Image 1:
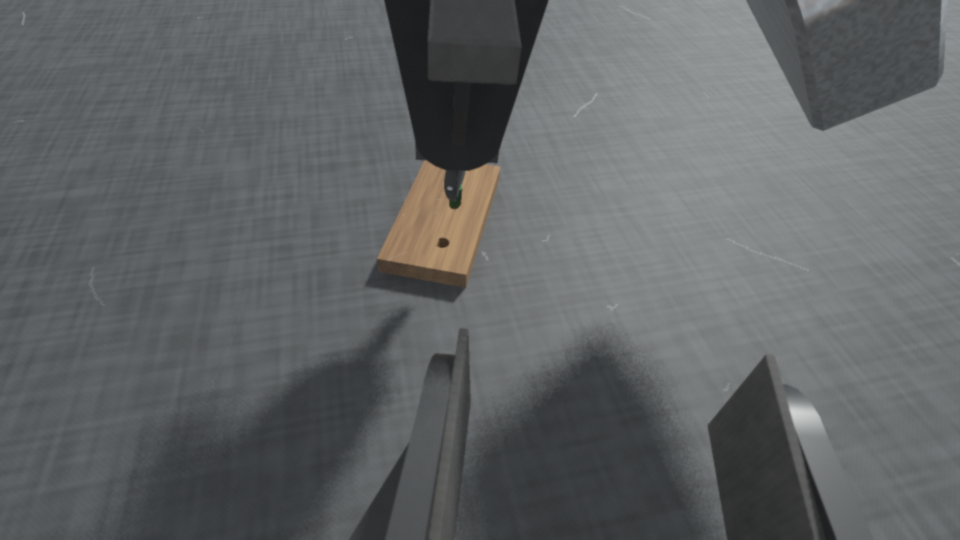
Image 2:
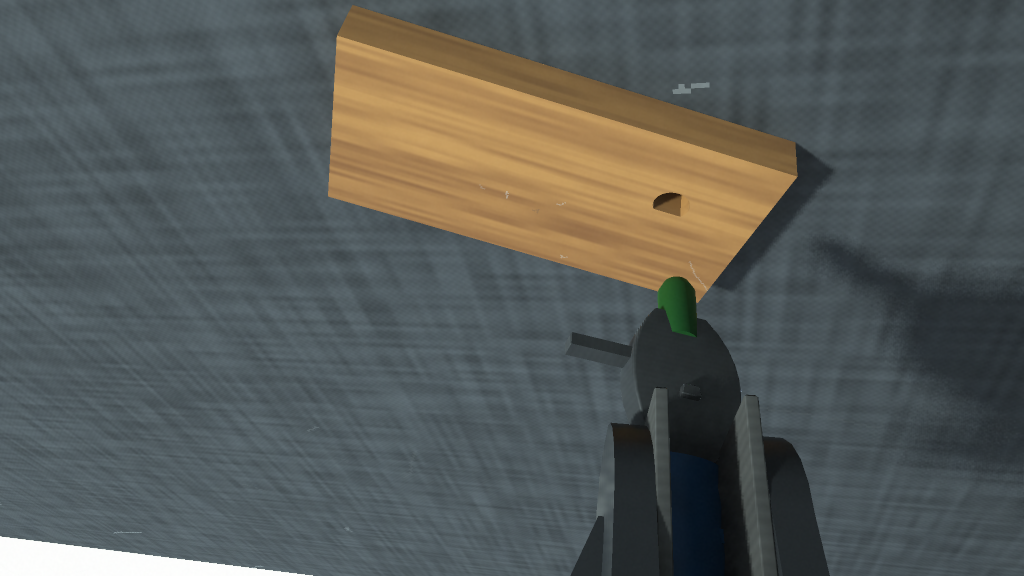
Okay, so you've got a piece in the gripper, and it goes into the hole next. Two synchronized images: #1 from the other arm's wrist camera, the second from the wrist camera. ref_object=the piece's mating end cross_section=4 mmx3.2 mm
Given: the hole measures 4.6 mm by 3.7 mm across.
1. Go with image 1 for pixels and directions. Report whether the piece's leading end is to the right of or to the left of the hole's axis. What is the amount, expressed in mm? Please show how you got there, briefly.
Tip at [454, 206], hole at [442, 242]
Gap along the axis ≈ 15.2 mm
Pushed straight in, it lands at [454, 244]
Its miss has a component of 12.1 px to the right
Scale that way ≈ 3.26 px/mm
Offset = 12.1 / 3.26 = 3.7 mm
So: Right, 3.7 mm
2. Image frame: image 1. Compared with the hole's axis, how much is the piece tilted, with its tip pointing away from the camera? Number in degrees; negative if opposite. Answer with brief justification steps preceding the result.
If it were straight, the piece would be seen about 50° from end-on
It's seen about 46° from end-on
Its back end leans 50 - 46 = 4° nearer to the camera, so its tip points further from the camera
So: +4
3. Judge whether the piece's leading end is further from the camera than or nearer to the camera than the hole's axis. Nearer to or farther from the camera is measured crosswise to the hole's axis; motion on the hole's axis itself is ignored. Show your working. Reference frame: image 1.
Image 1: tip at [454, 206], hole at [442, 242]
Image 2: tip at [676, 284], hole at [671, 205]
Let g be the gap along the axis, d the offset away from image 1's camera, and s the offset to the right in image 1
s ≈ 3.7 mm
In image 1 it looks 10.4 mm out along the axis: 0.72 g + 0.7 d - 0.01 s = 10.4
In image 2 it looks 1.1 mm across the axis (right is positive): -1.0 d + 0.09 s = 1.1
Solving: g = 15.2 mm, d = -0.8 mm
So: Nearer
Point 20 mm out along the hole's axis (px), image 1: [440, 191]
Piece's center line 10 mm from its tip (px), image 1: [455, 179]
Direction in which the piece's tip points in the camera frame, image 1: [-0.07, 0.63, 0.77]
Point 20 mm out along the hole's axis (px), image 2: [662, 338]
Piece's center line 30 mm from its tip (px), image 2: [687, 557]
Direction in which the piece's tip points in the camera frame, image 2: [0.10, -0.77, 0.62]
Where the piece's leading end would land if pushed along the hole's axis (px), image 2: [681, 185]
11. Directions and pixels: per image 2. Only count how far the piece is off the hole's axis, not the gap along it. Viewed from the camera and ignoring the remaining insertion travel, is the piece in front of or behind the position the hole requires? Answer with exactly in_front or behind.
in_front
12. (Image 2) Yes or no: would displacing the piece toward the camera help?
No
